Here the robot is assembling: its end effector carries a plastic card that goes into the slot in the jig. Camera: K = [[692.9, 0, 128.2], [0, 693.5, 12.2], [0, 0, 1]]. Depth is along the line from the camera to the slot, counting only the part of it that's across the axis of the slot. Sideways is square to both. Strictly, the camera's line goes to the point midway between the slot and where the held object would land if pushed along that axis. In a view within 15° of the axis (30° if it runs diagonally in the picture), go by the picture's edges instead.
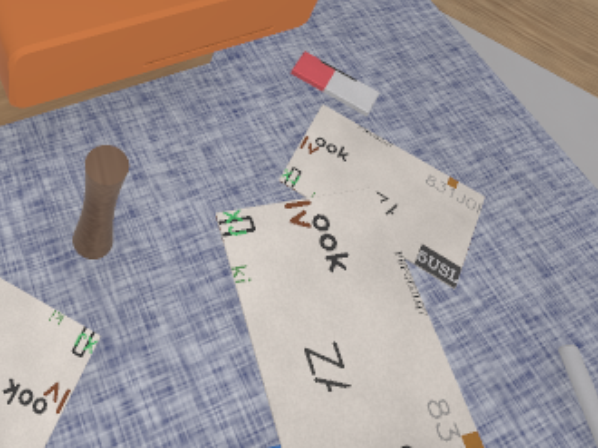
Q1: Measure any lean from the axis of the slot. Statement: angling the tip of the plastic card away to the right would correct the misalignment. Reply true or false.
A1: false

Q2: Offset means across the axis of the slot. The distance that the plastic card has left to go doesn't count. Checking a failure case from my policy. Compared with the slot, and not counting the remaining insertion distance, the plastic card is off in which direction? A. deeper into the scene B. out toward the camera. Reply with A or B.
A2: B

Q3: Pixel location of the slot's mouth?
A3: (211, 45)

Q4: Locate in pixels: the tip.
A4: (296, 199)

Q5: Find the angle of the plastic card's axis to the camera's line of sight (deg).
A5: 75

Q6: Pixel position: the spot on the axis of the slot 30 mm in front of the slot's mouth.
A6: (253, 110)

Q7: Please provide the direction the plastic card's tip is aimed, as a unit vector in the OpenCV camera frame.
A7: [-0.21, -0.81, 0.55]

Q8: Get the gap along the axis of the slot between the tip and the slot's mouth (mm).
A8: 64.6

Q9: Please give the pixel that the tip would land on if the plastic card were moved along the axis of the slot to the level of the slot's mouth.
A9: (199, 45)
